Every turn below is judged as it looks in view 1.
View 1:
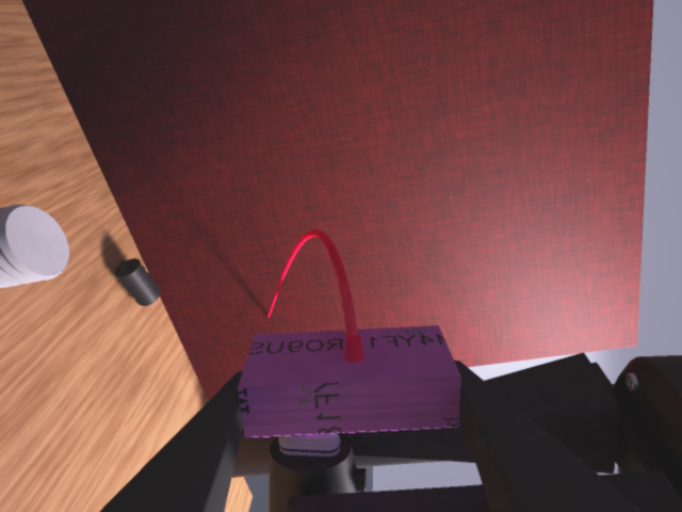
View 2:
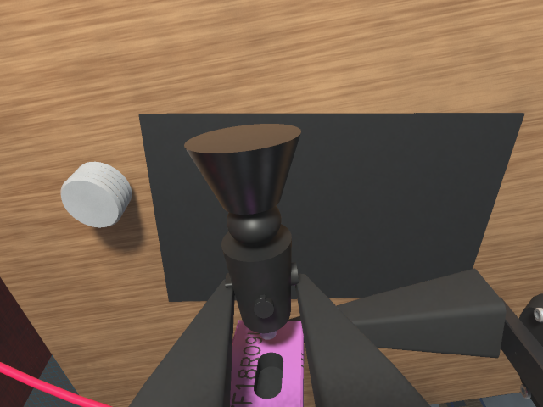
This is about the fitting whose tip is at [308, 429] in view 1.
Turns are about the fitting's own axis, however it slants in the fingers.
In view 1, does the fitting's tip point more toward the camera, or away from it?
Toward
